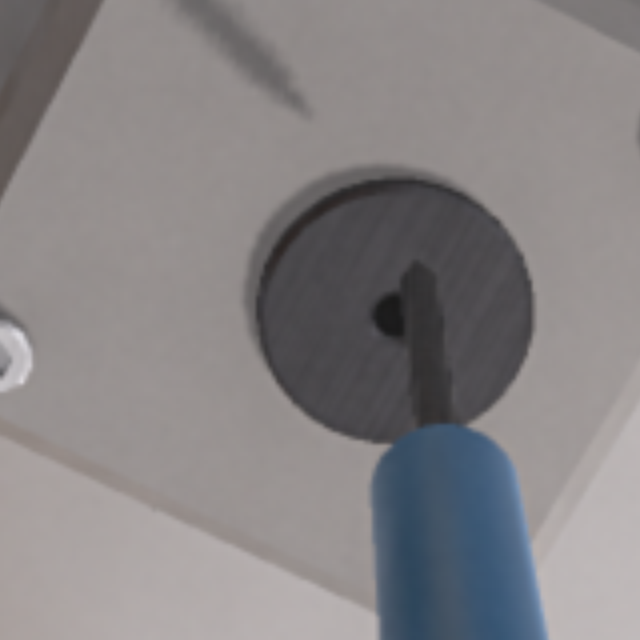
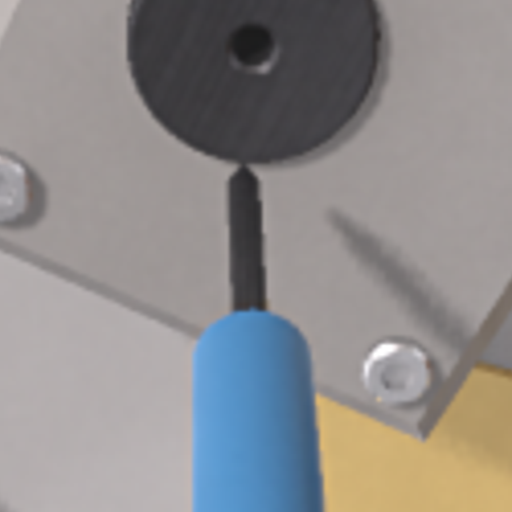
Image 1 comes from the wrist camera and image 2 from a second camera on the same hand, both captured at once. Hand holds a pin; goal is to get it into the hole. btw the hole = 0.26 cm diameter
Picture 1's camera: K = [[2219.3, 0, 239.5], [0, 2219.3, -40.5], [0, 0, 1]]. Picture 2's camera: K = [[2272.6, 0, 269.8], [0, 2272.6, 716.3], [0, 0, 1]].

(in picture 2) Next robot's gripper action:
Shift the pin 1 mm right and 5 mm toward the camera. Then slide it straight in.
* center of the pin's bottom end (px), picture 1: [416, 262]
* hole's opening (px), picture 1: [396, 318]
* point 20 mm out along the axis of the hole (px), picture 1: [425, 477]
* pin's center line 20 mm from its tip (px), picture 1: [437, 432]
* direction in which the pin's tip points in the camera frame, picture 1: [0.03, -0.25, 0.97]
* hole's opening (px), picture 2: [252, 48]
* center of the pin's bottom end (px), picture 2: [242, 165]
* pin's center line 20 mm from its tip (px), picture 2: [249, 315]
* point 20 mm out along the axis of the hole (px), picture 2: [250, 193]
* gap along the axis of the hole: 5 mm
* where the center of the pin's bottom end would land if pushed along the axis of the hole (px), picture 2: [243, 129]
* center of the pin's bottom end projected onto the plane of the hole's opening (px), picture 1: [409, 229]
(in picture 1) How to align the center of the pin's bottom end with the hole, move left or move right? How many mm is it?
2 mm left
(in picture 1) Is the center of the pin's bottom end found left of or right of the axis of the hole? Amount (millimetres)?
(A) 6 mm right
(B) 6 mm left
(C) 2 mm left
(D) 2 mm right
D
